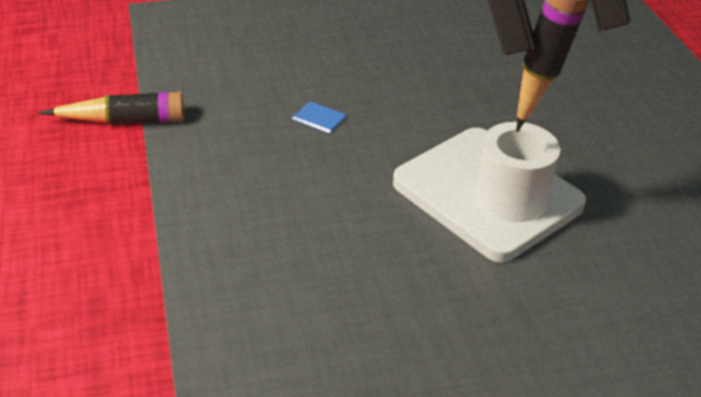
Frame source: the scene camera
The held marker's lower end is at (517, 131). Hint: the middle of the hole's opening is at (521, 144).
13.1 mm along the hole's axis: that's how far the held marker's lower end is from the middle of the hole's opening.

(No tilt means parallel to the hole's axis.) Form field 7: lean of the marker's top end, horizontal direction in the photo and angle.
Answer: Right, 8°
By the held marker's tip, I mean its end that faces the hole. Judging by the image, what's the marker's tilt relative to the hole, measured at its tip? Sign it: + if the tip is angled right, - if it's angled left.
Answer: -8°
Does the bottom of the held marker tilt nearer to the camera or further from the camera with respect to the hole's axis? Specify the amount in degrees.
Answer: 4° further
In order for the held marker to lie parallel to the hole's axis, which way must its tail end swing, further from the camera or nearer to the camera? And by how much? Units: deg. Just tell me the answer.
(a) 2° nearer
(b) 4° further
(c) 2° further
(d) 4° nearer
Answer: b
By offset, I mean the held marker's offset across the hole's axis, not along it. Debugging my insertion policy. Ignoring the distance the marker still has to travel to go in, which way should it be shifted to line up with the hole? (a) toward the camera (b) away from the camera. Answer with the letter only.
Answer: b
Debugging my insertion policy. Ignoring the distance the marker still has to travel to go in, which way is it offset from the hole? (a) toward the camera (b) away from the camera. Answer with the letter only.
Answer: a
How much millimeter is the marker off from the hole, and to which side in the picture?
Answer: 3.5 mm to the left
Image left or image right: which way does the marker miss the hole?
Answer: Image left
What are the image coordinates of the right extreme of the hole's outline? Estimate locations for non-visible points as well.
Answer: (546, 149)
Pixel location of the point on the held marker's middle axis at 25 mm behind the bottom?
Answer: (531, 94)
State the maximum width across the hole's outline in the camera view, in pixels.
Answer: 51
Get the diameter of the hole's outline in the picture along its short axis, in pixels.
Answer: 30
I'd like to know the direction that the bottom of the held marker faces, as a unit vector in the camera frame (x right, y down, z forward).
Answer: [-0.10, 0.69, 0.71]
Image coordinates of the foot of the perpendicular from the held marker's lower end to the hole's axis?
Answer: (525, 124)
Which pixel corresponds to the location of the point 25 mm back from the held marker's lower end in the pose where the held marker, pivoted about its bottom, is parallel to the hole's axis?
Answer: (524, 91)
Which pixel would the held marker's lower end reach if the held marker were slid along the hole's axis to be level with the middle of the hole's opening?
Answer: (513, 151)
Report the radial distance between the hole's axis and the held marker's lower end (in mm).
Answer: 7.5
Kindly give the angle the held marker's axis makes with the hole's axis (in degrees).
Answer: 8
